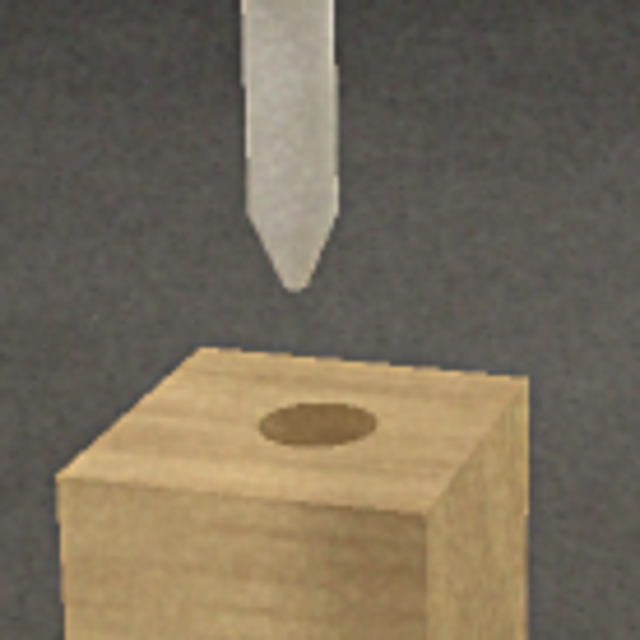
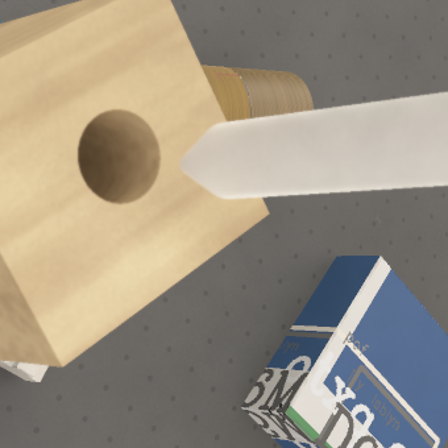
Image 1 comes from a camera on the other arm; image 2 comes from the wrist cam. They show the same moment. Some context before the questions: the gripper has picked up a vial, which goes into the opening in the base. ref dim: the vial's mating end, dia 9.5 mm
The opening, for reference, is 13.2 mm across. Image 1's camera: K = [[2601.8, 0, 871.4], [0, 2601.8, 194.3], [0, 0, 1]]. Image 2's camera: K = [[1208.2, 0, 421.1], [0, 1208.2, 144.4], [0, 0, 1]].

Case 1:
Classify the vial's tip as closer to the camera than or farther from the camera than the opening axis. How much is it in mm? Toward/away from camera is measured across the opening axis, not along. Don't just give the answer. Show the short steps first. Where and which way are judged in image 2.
Image 2: tip at x=187, y=164, opening at x=120, y=156
Image 1: tip at x=295, y=285, opening at x=318, y=424
Let g be the gap along the axis, d the offset away from image 2's camera, and s the offset downward in image 2
s ≈ 2.0 mm
In image 2 it looks 8.3 mm out along the axis: 0.53 g + 0.85 d - 0.01 s = 8.3
In image 1 it looks 15.3 mm out along the axis: 0.92 g - 0.26 d - 0.28 s = 15.3
Solving: g = 17.0 mm, d = -0.8 mm
So: closer, 0.8 mm
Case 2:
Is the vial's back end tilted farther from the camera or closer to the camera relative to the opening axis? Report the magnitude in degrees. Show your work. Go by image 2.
If it were straight, the vial would be seen about 35° from end-on
It's seen about 35° from end-on
Its back end leans 35 - 35 = 0°
So: 0 degrees
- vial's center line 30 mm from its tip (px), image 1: x=288, y=19
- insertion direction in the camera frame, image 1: [-0.04, 0.95, 0.30]
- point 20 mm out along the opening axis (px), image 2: x=206, y=146
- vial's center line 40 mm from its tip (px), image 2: x=409, y=142
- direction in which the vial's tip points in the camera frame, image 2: [-0.72, 0.07, 0.69]
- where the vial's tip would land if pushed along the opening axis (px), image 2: x=116, y=171
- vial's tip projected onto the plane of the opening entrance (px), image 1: x=299, y=428
